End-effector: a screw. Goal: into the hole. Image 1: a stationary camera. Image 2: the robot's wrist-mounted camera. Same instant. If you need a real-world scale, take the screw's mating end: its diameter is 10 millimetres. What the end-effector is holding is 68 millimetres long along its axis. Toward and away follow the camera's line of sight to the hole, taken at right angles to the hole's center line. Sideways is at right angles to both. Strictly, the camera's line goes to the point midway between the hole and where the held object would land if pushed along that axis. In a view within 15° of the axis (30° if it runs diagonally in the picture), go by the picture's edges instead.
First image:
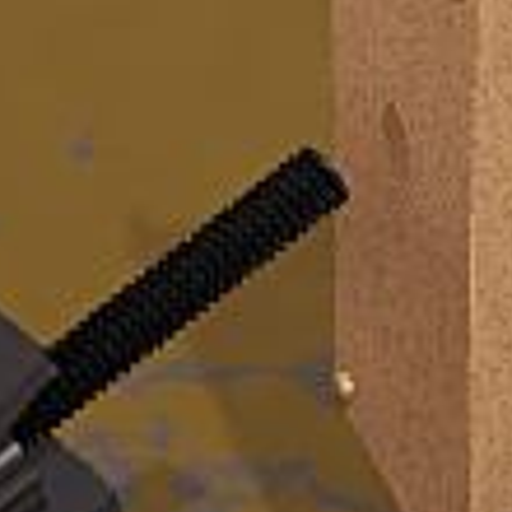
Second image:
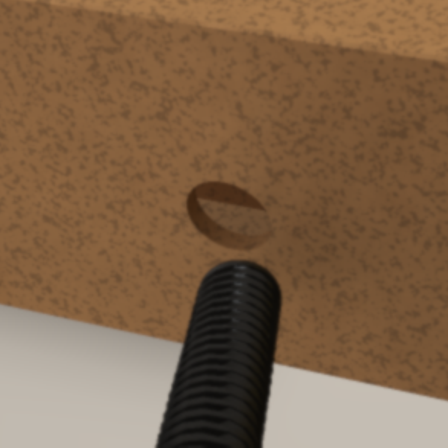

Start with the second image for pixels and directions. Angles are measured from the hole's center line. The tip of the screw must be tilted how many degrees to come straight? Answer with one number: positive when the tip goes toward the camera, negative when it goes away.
+23.6°

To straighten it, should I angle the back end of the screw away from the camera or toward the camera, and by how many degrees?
Away from the camera, 23.6 degrees

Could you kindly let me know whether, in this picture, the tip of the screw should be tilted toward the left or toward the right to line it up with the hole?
The tip should be tilted toward the right.

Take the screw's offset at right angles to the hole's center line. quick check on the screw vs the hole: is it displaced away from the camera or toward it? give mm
away from the camera, 1 mm

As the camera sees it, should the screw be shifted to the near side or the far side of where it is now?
the near side

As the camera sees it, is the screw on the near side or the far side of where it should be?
the far side

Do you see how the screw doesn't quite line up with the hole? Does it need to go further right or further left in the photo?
It needs to go further left.

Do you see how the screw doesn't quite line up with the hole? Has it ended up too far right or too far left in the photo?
It's ended up too far right.

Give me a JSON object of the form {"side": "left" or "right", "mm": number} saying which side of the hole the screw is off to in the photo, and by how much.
{"side": "right", "mm": 6}
